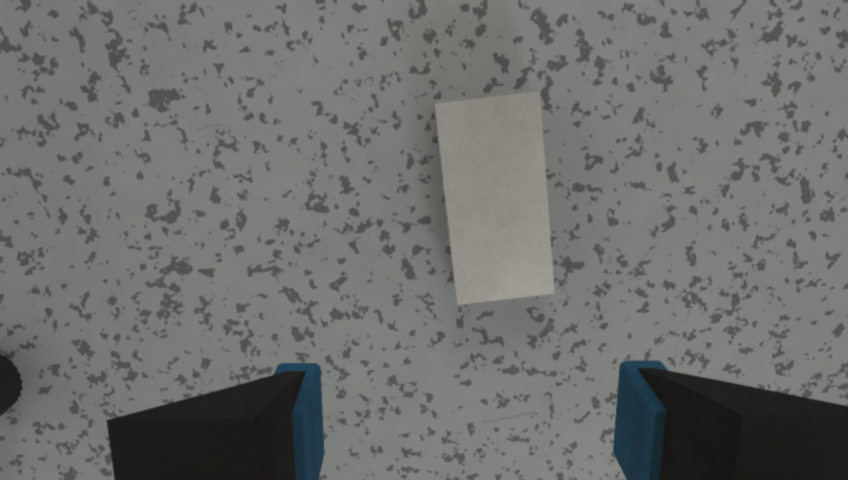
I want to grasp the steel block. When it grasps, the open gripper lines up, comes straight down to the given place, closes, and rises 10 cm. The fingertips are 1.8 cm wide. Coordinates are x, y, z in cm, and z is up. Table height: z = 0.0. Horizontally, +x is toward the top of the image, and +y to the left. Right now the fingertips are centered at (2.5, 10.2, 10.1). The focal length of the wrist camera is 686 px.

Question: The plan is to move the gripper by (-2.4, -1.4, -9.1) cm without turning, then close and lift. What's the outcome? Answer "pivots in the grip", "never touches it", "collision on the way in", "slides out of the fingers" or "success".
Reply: never touches it

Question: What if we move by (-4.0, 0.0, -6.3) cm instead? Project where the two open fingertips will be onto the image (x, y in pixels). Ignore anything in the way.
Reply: (355, 426) and (546, 424)
